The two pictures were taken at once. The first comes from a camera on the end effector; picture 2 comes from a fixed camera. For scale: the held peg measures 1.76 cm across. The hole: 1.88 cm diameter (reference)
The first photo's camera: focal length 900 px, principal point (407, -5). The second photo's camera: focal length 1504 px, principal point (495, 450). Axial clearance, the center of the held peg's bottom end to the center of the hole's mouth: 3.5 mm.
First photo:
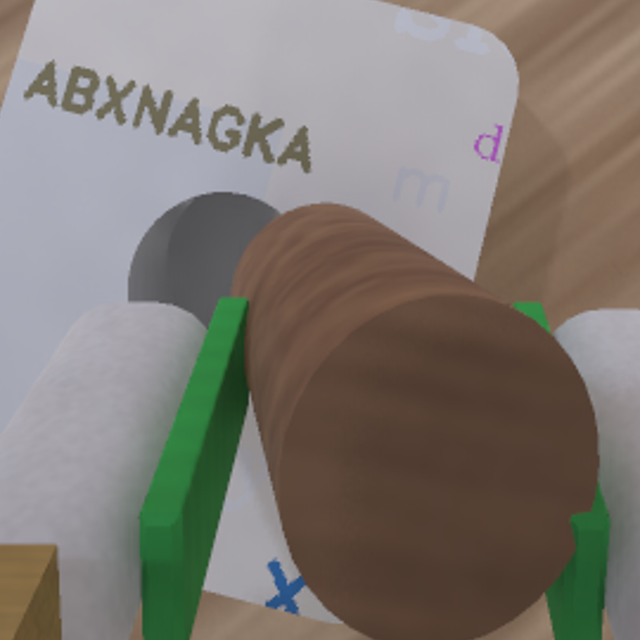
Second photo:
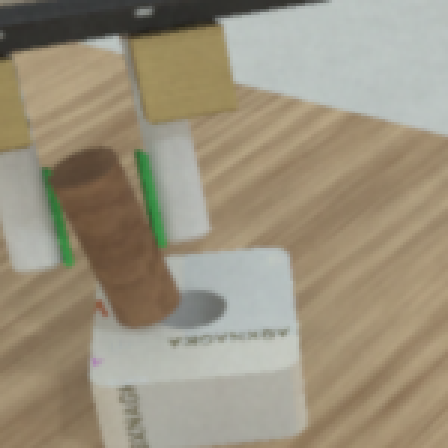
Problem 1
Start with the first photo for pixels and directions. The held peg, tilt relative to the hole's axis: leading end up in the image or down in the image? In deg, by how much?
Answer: Up, 1 degree

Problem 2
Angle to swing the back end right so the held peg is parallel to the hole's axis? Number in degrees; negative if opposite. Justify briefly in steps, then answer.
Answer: Leading end at (321, 294)
30 mm back along its center line: (392, 392)
If it were straight, that would be at (289, 390)
The difference has a component of 102.3 px right
At about 15.35 px/mm, that's 102.3 / 15.35 = 6.7 mm
Its back end leans asin(6.7 / 30) = 13° that way, so its leading end points left
Answer: -13
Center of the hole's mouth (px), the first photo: (220, 286)
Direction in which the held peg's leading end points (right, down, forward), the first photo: [-0.25, 0.11, 0.96]
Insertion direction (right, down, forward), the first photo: [-0.02, 0.12, 0.99]
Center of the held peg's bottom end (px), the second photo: (148, 306)
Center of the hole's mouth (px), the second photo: (190, 308)
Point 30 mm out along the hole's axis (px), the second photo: (174, 206)
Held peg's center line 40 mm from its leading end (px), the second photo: (86, 176)
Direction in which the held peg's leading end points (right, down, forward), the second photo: [0.22, 0.72, 0.66]
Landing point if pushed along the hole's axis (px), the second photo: (150, 317)
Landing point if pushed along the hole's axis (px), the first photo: (324, 287)

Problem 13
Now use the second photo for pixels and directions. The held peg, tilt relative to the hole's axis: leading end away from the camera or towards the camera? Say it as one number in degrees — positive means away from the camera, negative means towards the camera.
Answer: +1
